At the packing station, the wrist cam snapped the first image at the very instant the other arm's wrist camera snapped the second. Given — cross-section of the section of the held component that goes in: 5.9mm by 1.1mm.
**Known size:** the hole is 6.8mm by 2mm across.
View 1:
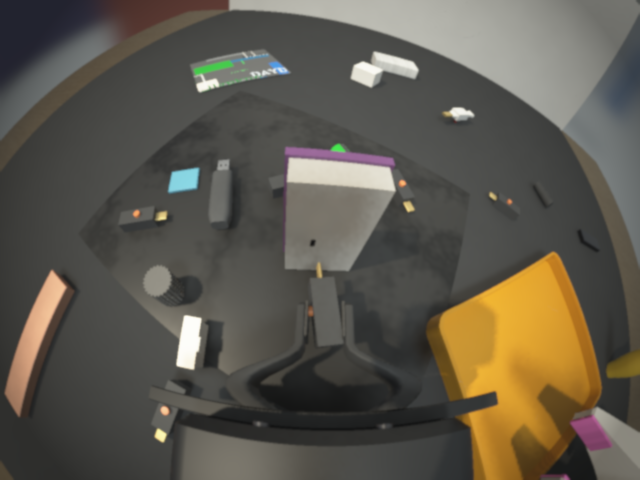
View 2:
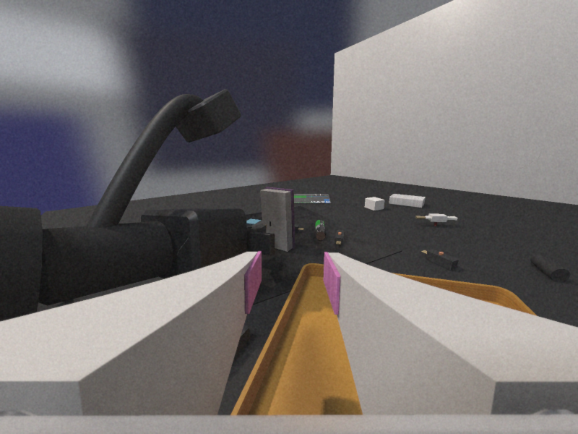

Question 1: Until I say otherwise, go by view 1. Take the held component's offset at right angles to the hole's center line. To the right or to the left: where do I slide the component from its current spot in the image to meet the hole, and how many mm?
To the left, 2.4 mm
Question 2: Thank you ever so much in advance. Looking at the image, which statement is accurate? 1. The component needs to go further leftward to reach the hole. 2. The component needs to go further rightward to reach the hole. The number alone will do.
1
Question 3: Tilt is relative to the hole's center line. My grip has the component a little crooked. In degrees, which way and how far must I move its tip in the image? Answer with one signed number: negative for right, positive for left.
-5.7°
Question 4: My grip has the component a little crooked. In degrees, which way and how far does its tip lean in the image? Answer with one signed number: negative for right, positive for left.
5.7°
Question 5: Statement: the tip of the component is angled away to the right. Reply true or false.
false
